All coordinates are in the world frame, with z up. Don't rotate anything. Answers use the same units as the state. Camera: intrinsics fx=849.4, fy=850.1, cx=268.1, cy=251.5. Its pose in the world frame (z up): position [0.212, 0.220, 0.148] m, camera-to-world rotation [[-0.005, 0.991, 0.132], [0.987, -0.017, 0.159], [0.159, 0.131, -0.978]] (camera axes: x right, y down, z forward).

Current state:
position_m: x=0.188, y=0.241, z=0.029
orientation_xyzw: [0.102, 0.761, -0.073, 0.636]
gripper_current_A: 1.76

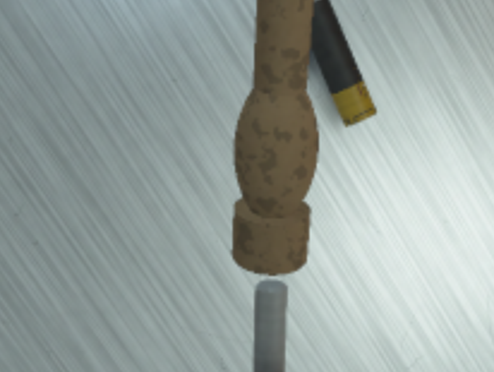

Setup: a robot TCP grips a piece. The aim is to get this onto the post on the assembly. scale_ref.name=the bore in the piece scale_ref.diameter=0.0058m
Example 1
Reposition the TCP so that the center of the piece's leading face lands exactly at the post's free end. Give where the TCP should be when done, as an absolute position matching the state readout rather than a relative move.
x=0.192, y=0.241, z=0.030

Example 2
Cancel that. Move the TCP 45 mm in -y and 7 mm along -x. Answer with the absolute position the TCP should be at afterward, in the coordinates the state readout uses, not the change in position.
x=0.181, y=0.196, z=0.029
